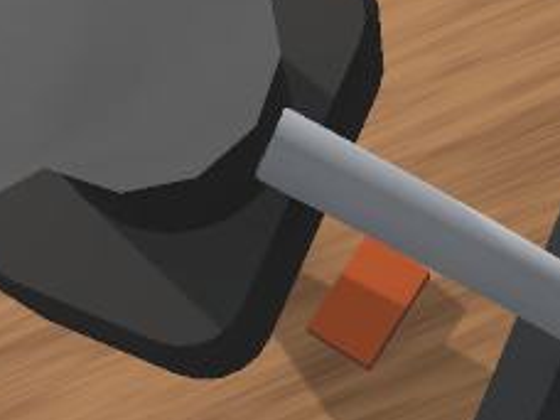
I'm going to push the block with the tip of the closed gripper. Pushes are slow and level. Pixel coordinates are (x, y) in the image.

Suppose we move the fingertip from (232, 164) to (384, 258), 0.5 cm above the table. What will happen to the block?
It slides, and turns clockwise by about 40° (seen from above).
